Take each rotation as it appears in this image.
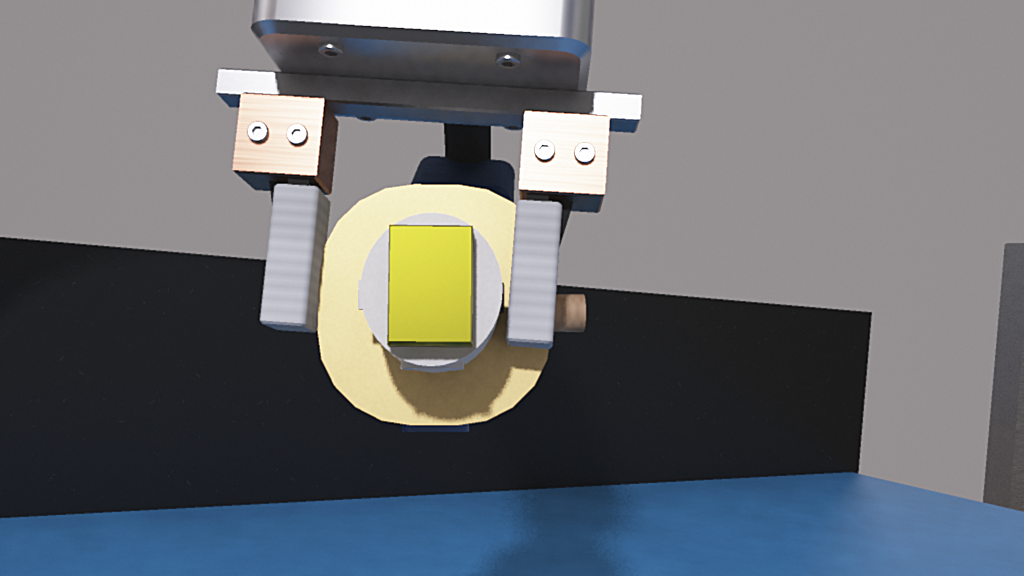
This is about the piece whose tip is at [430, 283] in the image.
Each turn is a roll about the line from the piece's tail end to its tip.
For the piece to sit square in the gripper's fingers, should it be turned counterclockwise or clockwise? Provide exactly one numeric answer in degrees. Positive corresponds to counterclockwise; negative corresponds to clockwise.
-4
